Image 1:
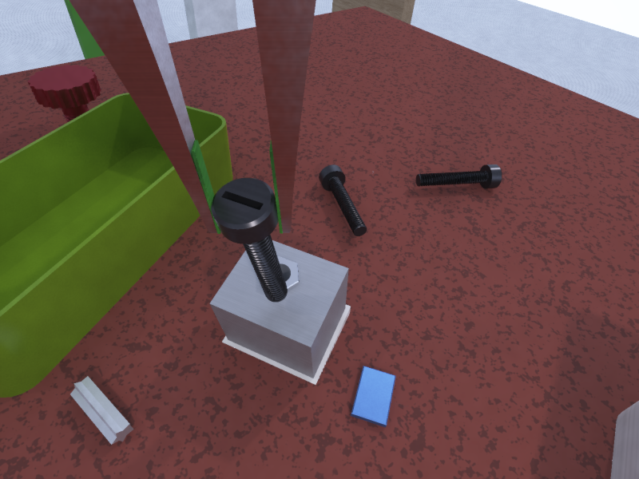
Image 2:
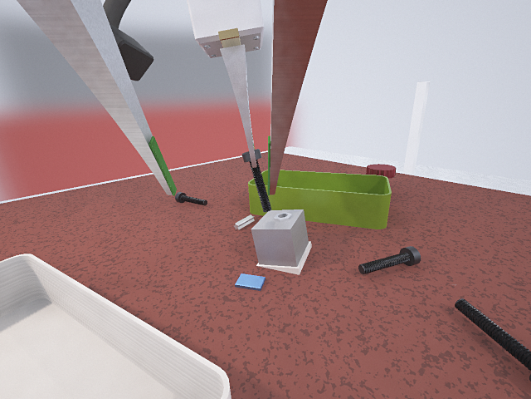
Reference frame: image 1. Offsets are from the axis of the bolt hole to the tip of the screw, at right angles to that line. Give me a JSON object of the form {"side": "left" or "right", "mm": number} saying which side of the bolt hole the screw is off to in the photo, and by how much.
{"side": "left", "mm": 2.7}
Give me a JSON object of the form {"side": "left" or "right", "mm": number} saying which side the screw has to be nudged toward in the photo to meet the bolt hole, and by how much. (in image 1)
{"side": "right", "mm": 2.7}
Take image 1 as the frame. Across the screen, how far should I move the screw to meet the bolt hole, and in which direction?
2.7 mm to the right
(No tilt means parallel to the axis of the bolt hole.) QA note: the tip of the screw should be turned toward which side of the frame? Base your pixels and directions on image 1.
Left
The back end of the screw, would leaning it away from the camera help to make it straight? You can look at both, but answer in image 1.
Yes
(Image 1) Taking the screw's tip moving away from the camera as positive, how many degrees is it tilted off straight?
3.9°
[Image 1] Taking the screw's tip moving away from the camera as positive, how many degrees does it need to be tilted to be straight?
-3.9°
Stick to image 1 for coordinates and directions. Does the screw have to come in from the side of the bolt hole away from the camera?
No
